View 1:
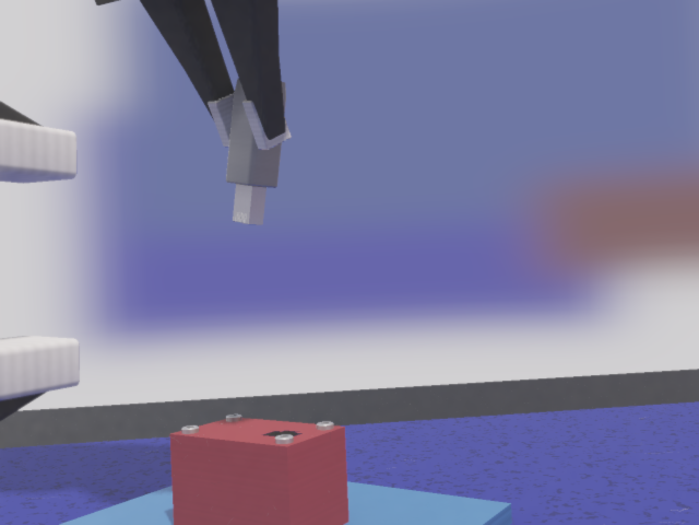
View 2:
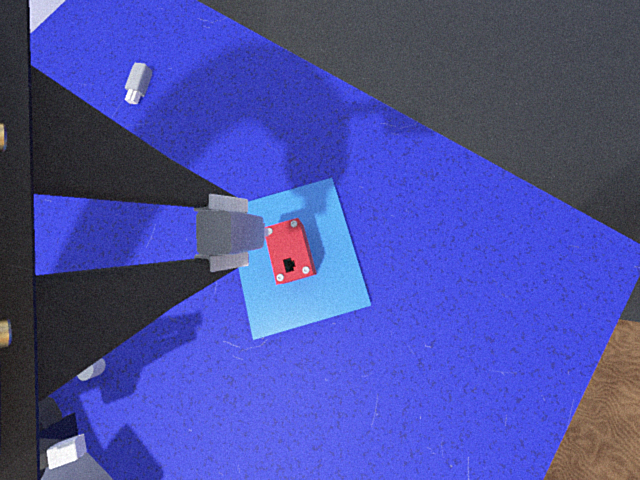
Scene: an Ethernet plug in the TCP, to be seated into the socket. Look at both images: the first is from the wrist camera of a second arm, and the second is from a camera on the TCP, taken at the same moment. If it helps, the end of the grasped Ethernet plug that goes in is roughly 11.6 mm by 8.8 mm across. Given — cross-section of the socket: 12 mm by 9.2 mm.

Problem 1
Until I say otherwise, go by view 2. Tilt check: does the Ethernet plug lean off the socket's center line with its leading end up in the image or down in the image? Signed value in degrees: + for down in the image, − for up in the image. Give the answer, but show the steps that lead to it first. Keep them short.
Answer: Leading end at (259,232)
50 mm back along its center line: (220,232)
If it were straight, that would be at (216,208)
The difference has a component of 23.6 px down in the image
At about 2.43 px/mm, that's 23.6 / 2.43 = 9.7 mm
Its back end leans asin(9.7 / 50) = 11° that way, so its leading end points up in the image
Answer: -11

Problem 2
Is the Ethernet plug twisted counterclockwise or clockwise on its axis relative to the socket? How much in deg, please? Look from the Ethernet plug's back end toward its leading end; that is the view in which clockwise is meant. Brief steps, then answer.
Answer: Across its leading end, its midline runs from (259,222) to (259,241)
Matched to the socket, that would run from (257,223) to (262,241)
So it's rolled about 16° clockwise
Answer: 16° clockwise

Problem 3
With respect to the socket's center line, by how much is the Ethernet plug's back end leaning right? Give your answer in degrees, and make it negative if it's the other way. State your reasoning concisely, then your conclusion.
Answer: Leading end at (259,232)
50 mm back along its center line: (220,232)
If it were straight, that would be at (216,208)
The difference has a component of 4.6 px right
At about 2.43 px/mm, that's 4.6 / 2.43 = 1.9 mm
Its back end leans asin(1.9 / 50) = 2° that way, so its leading end points left
Answer: 2

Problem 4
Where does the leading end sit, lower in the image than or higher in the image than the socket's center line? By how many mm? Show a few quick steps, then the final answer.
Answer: Leading end at (259,232), socket at (288,265)
Gap along the axis ≈ 80.5 mm
Pushed straight in, it lands at (288,248)
Its miss has a component of 17.1 px up in the image
Scale that way ≈ 1.04 px/mm
Offset = 17.1 / 1.04 = 16.4 mm
Answer: 16.4 mm higher
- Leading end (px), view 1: (247,223)
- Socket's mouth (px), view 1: (281,434)
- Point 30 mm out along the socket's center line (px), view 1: (278,354)
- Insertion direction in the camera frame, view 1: [0.05, 1.00, -0.02]
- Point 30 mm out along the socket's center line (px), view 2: (280,263)
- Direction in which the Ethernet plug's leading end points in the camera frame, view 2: [0.01, -0.01, 1.00]
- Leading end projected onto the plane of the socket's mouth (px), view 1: (256,429)

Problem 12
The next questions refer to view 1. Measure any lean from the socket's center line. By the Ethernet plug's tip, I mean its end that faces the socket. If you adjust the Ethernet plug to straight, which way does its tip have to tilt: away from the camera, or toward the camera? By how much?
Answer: Toward the camera, 8 degrees
